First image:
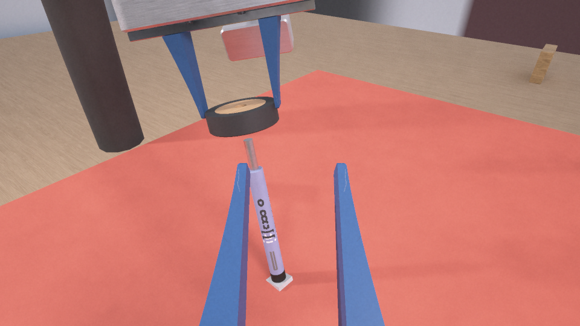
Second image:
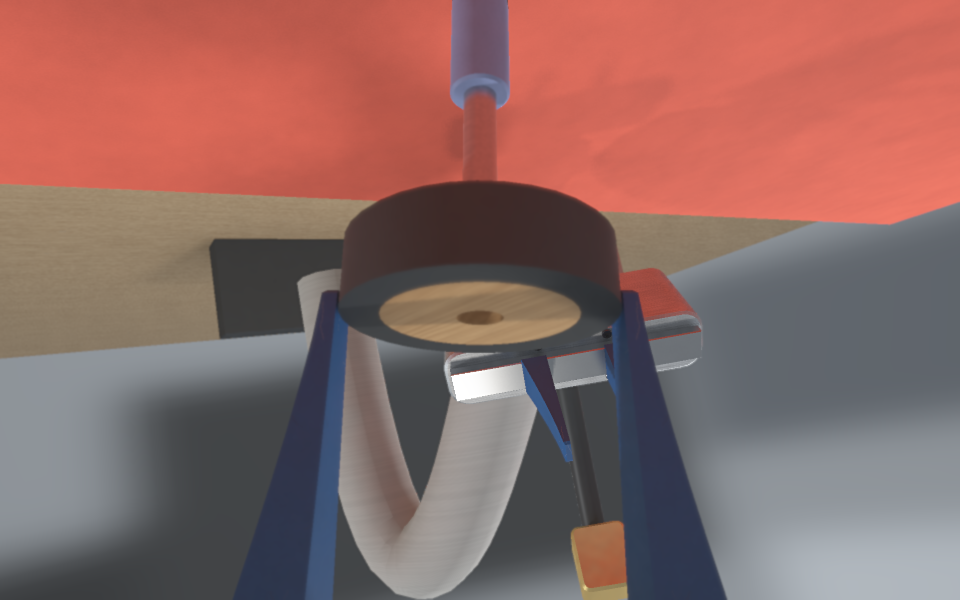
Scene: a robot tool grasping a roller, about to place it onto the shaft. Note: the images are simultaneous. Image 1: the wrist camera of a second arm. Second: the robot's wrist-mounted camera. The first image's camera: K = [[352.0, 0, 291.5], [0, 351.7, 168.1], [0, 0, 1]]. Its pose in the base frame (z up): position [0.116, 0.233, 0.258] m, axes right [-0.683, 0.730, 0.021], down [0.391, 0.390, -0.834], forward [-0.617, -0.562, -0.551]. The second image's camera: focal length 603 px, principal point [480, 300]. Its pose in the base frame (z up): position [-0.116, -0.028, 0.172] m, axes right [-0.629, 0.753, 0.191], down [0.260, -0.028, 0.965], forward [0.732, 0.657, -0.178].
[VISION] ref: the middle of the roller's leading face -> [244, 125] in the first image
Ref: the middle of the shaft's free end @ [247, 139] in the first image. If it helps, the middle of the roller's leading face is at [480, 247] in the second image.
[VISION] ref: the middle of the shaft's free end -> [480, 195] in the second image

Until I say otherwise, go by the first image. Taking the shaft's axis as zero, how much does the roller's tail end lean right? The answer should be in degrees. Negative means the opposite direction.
0
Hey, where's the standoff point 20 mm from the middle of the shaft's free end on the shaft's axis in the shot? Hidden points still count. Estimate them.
[242, 113]
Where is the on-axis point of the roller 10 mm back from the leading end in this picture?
[241, 112]
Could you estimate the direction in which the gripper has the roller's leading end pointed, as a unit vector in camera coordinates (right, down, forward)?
[0.16, 0.90, 0.40]
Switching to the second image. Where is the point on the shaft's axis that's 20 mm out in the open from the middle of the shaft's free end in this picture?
[480, 289]
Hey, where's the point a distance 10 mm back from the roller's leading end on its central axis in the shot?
[480, 295]
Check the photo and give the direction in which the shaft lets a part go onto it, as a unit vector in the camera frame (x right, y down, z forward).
[0.00, -0.94, 0.33]
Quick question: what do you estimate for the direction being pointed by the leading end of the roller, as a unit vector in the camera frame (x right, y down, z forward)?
[0.00, -0.94, 0.33]
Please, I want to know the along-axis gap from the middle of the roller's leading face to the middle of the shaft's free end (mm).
11.3
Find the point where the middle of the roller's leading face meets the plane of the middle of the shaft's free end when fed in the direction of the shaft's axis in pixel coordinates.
[480, 195]
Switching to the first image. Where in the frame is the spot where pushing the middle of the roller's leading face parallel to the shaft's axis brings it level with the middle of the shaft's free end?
[247, 139]
